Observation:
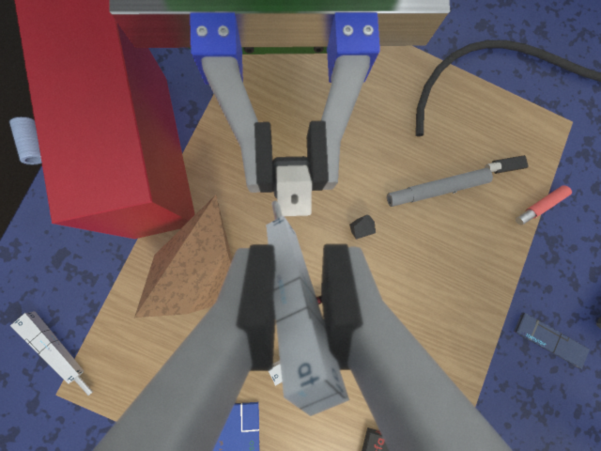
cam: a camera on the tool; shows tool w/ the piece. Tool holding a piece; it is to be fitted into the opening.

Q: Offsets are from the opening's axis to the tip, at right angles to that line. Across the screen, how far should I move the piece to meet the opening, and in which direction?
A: 7 mm to the right

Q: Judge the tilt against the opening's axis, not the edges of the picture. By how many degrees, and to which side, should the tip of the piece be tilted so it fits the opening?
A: 5.6° to the right

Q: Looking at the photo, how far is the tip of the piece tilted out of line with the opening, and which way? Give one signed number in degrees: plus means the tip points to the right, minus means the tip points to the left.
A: -5.6°

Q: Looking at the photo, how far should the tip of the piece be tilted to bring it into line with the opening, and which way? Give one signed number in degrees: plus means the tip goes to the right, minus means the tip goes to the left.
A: 5.6°

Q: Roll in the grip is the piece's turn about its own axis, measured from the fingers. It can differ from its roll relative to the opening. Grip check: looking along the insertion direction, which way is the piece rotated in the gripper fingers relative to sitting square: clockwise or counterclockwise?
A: Counterclockwise

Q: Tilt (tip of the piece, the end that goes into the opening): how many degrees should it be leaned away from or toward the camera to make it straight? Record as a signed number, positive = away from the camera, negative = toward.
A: 6.1°

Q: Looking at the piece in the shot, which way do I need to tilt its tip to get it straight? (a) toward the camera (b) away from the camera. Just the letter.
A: b

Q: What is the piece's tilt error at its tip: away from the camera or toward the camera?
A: The tip is off by 6.1° toward the camera.

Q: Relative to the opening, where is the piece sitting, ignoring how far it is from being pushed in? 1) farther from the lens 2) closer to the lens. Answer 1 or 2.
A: 1

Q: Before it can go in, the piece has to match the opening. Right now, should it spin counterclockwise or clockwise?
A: clockwise

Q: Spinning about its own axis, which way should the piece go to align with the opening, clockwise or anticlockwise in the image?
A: It should go clockwise.

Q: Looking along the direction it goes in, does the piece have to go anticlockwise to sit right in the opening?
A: No
